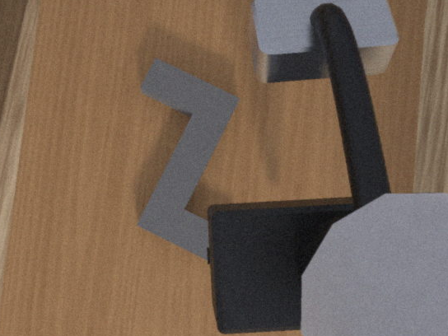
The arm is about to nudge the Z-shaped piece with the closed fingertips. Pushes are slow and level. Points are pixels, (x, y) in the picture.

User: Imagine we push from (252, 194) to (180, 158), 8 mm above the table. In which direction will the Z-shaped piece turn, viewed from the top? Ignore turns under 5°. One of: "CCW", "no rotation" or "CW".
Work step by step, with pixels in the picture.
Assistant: In the picture, it goes mostly left.
The center of mass is at (188, 162).
The push's line passes through the center of mass.
Pushing left, through the center of mass, slides it with almost no turn.
Answer: no rotation
